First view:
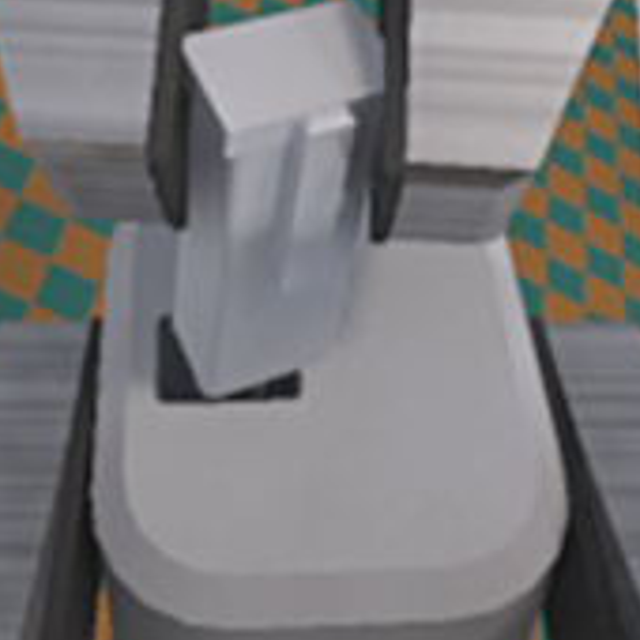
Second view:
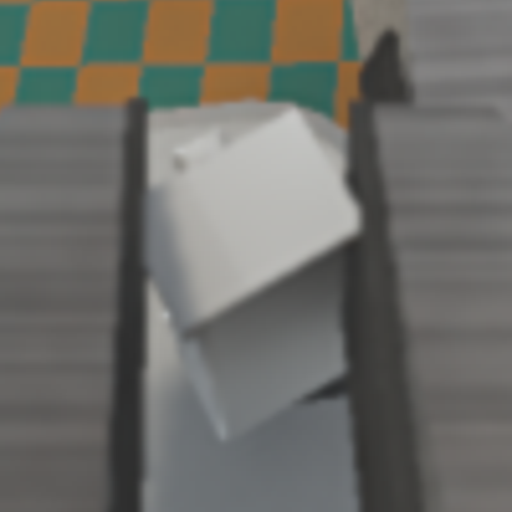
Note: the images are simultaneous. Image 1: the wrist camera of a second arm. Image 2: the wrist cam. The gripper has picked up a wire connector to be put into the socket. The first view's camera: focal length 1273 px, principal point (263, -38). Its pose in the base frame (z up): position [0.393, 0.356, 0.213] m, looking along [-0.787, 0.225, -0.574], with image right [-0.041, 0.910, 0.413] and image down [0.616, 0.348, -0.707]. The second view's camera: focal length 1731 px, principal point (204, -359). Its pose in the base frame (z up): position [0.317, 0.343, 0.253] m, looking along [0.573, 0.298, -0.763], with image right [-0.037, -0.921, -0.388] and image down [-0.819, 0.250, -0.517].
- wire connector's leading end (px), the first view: (251, 339)
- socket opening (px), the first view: (228, 355)
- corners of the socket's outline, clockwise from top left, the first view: (156, 313), (296, 309), (304, 400), (154, 406)
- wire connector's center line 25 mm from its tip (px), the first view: (291, 75)
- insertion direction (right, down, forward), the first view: [-0.01, 0.79, 0.62]
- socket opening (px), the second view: (284, 344)
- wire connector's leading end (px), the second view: (262, 358)
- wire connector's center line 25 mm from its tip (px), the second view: (241, 223)
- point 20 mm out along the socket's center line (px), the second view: (306, 253)
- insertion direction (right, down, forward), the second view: [-0.02, 0.57, 0.82]
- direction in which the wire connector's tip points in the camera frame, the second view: [0.07, 0.60, 0.79]
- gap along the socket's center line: 0.6 mm
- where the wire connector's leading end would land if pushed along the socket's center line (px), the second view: (262, 360)
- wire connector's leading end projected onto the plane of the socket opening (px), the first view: (251, 344)
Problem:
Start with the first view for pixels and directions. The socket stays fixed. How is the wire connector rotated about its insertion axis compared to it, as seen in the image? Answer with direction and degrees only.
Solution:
counterclockwise 21 degrees
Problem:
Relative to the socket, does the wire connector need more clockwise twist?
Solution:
Yes.
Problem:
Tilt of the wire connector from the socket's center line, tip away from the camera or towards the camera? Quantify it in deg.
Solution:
away, 3 degrees
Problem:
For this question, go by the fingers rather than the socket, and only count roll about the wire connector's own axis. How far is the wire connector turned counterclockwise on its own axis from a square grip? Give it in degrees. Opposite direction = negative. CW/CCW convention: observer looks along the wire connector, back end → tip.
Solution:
28
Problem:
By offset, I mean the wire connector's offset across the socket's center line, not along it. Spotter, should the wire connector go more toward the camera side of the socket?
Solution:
Yes
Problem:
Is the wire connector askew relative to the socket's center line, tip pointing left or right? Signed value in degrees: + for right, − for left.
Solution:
-5
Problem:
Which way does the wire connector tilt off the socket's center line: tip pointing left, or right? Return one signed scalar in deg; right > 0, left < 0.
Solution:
-5
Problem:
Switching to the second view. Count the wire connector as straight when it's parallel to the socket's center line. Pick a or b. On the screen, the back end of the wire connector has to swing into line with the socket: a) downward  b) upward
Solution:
a
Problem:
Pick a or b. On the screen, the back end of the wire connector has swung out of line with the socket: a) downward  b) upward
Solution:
b
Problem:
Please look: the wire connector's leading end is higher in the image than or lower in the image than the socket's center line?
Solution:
lower
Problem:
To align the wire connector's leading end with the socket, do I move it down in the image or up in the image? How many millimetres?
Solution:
up, 1.0 mm
